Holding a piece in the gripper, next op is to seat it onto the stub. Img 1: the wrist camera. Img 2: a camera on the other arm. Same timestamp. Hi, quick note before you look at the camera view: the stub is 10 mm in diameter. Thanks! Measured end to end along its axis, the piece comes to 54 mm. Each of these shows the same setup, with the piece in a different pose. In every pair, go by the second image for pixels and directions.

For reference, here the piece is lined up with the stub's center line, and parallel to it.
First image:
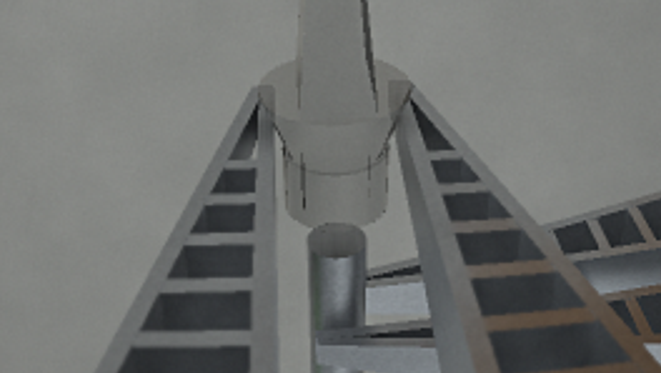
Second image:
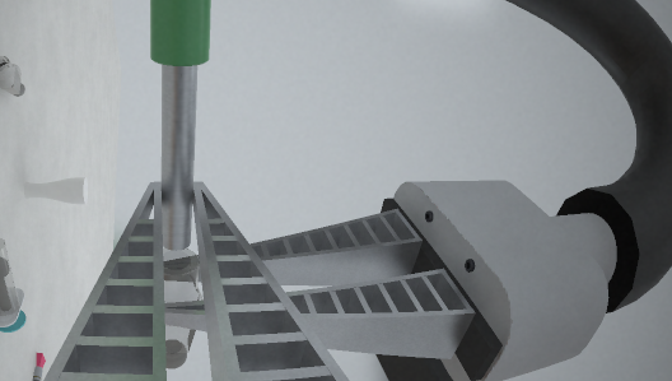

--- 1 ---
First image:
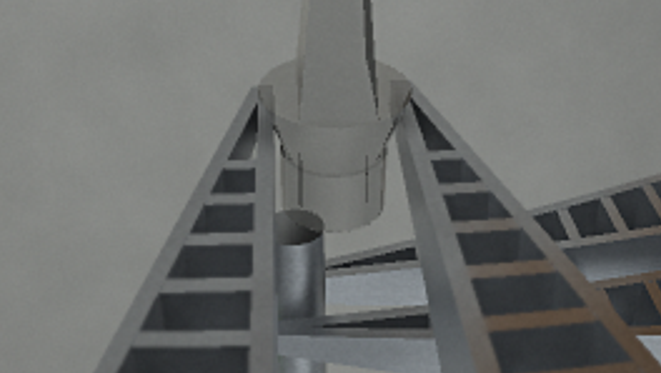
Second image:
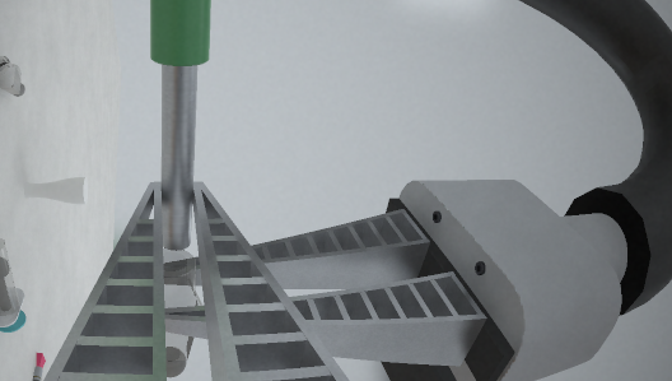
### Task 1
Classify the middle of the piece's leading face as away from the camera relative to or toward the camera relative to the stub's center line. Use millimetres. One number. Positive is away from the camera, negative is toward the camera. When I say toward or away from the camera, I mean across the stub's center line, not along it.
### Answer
-7

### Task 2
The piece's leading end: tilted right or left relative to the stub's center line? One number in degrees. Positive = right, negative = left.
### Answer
-1

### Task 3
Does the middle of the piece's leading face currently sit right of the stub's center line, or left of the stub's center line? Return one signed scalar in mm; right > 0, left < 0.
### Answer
-1
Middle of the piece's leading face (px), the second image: [170, 261]
